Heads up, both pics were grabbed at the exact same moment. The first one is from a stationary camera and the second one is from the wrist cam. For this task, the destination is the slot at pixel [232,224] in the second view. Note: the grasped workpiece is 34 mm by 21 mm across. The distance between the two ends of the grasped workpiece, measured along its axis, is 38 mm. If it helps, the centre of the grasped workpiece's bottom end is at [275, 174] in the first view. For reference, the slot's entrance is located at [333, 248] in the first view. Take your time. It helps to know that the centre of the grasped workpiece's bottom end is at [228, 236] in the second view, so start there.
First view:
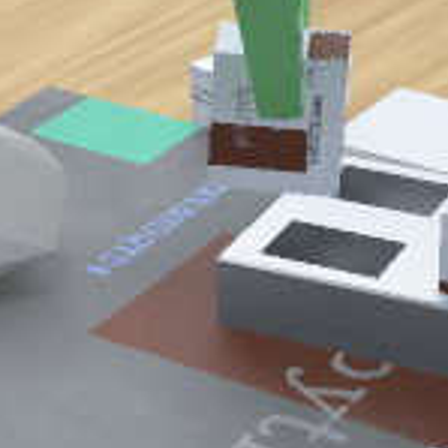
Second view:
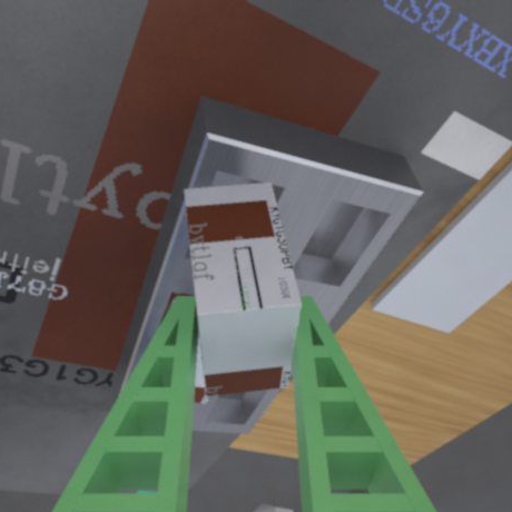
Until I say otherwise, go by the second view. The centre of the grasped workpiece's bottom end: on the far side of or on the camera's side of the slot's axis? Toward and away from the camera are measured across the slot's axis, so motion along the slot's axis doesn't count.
camera's side
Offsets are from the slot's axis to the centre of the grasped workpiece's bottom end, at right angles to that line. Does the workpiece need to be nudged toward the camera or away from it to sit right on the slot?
Away from it
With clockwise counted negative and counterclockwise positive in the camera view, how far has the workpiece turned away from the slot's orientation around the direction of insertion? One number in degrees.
+20°
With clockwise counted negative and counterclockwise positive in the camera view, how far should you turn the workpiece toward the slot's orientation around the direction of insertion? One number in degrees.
-20°
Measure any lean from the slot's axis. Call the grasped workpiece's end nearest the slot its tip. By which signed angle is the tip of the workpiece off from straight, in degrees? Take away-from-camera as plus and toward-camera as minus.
-4°
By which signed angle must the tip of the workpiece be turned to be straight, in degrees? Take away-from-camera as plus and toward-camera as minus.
+4°
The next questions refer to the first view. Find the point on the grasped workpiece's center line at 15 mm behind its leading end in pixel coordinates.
[278, 123]
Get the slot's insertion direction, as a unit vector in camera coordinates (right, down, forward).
[0.01, 0.89, 0.47]
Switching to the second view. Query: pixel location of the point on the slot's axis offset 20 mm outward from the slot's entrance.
[239, 268]
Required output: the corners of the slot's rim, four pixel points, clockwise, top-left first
[216, 170], [285, 187], [244, 269], [184, 258]
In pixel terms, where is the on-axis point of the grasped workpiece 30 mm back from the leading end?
[243, 327]
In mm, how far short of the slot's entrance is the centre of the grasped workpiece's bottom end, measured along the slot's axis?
23.4 mm
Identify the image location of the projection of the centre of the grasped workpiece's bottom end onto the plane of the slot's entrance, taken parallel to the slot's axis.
[220, 184]
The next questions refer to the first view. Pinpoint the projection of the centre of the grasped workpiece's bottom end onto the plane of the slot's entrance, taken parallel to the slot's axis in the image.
[276, 252]
